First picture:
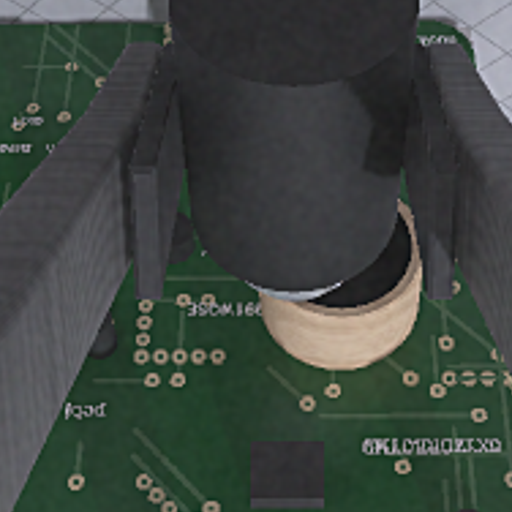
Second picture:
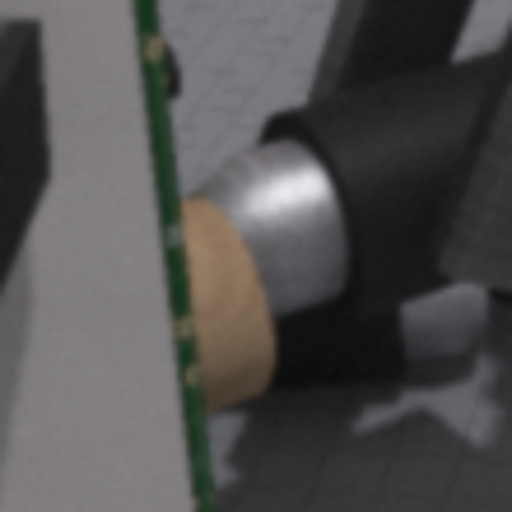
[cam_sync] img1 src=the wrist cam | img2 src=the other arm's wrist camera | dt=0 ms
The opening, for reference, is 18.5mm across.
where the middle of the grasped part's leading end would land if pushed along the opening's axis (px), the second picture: (199,253)
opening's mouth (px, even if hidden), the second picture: (226,295)
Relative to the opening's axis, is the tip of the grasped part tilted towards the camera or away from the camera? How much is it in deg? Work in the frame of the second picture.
0 deg
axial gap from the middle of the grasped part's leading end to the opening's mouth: 1.1 mm
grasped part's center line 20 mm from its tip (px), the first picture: (294,161)
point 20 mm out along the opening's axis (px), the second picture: (387,238)
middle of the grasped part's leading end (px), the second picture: (209,250)
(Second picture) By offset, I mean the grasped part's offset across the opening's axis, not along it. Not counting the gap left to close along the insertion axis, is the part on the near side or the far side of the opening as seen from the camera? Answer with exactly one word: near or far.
far
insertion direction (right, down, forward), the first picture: [0.01, 0.66, 0.75]
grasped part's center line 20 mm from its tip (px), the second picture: (369,199)
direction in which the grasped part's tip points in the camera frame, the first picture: [0.00, 0.67, 0.74]
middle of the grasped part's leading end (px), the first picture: (294,256)
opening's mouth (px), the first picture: (340,244)
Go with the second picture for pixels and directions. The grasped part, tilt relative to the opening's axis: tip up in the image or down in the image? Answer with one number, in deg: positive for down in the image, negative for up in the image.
-1
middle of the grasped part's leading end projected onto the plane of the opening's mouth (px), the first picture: (294,261)
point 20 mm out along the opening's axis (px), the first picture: (342,151)
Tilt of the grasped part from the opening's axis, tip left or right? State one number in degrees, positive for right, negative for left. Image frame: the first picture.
-1
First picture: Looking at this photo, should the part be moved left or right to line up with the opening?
It should be moved right.
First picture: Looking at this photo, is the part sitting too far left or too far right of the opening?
It's sitting too far left.
